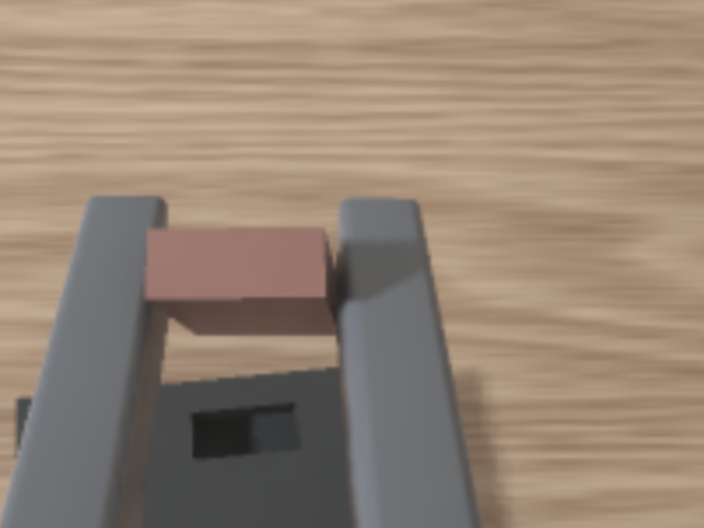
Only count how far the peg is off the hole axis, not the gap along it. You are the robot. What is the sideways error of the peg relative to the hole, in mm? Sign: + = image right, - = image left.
+2 mm

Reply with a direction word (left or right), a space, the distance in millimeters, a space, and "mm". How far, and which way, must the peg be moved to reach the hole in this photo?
left 2 mm

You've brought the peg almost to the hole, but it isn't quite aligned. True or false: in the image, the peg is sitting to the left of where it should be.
False

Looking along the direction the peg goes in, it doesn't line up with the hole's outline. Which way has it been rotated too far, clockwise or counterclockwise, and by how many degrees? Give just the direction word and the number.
clockwise 6

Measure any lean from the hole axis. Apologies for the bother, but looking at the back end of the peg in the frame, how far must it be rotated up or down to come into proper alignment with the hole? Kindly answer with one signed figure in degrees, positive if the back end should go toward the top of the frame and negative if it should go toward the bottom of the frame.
+9°

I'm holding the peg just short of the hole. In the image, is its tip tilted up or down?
Up

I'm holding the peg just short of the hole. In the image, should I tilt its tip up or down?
Down

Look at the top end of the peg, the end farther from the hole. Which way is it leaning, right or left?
Left
